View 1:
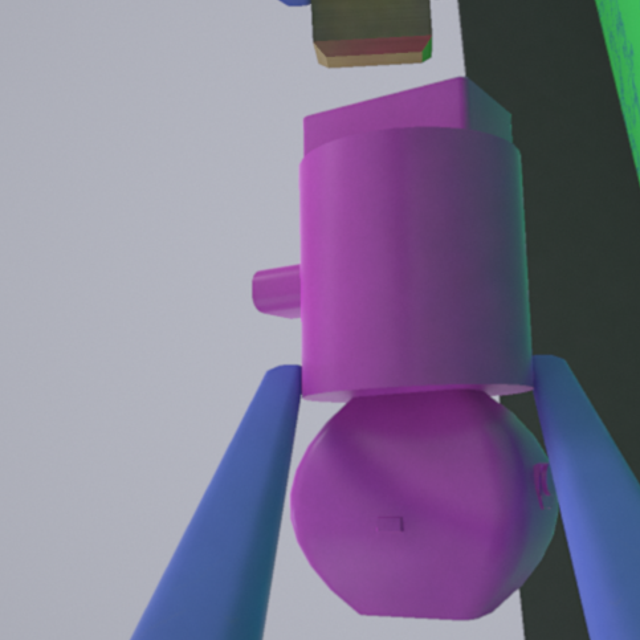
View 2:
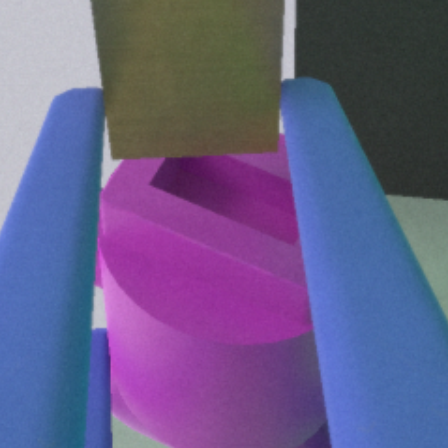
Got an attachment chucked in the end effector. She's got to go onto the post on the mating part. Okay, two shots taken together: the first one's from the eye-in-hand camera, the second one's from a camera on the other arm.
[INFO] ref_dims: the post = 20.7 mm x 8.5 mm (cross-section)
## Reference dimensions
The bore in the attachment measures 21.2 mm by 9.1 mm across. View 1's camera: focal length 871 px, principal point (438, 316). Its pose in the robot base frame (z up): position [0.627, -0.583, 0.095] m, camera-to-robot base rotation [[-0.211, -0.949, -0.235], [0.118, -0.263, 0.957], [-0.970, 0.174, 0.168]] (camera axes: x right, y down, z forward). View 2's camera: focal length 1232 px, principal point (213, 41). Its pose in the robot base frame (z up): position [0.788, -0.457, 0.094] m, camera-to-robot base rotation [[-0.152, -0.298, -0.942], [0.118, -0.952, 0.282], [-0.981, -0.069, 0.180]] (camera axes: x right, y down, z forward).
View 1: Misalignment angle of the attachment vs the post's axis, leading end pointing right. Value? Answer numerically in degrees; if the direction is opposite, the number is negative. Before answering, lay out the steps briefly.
Leading end at (407, 115)
50 mm back along its center line: (417, 403)
If it were straight, that would be at (426, 403)
The difference has a component of 8.7 px left
At about 6.07 px/mm, that's 8.7 / 6.07 = 1.4 mm
Its back end leans asin(1.4 / 50) = 2° that way, so its leading end points right
Answer: +2
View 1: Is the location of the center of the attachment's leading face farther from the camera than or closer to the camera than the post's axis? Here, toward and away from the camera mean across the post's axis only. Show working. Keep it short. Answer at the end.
View 1: leading end at (407, 115), post at (374, 60)
View 2: leading end at (234, 189), post at (194, 138)
Let g be the gap along the axis, d the offset away from view 1's camera, and s the offset to the right in view 1
s ≈ 5.1 mm
In view 1 it looks 9.4 mm out along the axis: 0.9 g + 0.43 d - 0.01 s = 9.4
In view 2 it looks 7.0 mm out along the axis: 0.59 g - 0.81 d = 7.0
Solving: g = 10.9 mm, d = -0.7 mm
Answer: closer
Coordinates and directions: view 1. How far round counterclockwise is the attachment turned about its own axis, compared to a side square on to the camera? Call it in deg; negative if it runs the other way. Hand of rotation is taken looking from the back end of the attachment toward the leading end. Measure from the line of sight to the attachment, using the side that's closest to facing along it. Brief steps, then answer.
Across its leading end, its midline runs from (331, 133) to (490, 95)
Square to the camera, that would run from (316, 118) to (498, 112)
So it's rolled about 29° counterclockwise
Answer: +29
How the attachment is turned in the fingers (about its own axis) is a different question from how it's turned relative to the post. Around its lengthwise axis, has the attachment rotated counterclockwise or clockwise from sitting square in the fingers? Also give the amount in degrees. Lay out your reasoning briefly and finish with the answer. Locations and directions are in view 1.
Across its leading end, its midline runs from (331, 133) to (490, 95)
Square in the fingers, that would run from (316, 118) to (498, 112)
So it's rolled about 29° counterclockwise
Answer: counterclockwise, 29 degrees
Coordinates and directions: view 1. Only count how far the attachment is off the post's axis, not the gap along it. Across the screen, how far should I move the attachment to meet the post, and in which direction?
5.1 mm to the left
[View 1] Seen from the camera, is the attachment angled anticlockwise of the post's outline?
Yes
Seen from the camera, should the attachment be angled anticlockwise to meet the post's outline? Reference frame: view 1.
No
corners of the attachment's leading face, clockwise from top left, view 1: (299, 116), (465, 73), (513, 114), (360, 149)
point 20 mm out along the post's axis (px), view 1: (381, 168)
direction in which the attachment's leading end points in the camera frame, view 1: [-0.04, -0.99, 0.16]
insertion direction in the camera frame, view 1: [-0.07, -0.99, 0.16]
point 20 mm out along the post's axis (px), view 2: (197, 222)
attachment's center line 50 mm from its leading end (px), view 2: (226, 358)
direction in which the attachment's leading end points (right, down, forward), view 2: [0.01, -0.65, -0.76]
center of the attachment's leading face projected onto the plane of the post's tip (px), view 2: (234, 141)
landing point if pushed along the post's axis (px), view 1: (403, 56)
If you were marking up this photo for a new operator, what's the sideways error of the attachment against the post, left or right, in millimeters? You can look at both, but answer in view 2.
Right, 5.1 mm
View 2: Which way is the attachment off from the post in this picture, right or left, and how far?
Right, 5.1 mm
